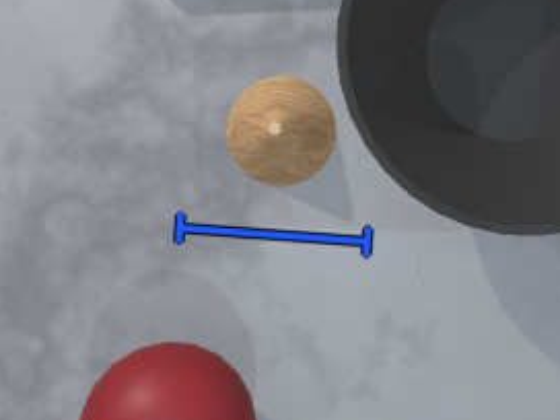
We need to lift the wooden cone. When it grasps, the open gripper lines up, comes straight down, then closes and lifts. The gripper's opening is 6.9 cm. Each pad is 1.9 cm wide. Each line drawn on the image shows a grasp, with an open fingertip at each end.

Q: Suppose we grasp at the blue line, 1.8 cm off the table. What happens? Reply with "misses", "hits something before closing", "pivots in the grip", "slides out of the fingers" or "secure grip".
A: misses
